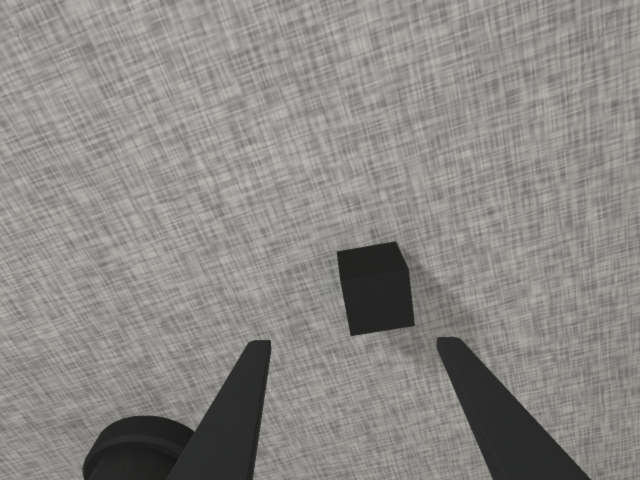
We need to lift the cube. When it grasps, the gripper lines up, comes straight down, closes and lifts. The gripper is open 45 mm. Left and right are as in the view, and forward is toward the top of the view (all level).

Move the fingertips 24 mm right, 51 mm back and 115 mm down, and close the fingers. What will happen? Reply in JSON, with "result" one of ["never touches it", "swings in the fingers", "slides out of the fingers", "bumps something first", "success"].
{"result": "success"}

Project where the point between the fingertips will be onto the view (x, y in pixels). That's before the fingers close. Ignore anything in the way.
(373, 291)

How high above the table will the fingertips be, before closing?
20 mm

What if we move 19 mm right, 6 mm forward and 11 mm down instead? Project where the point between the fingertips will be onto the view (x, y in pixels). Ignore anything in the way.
(418, 301)

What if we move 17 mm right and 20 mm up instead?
(438, 398)

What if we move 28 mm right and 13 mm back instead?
(451, 380)

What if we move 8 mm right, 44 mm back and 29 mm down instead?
(363, 390)

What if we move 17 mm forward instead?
(354, 287)

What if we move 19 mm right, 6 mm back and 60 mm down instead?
(386, 263)

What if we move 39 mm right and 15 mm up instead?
(521, 380)

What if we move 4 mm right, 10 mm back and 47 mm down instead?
(352, 288)
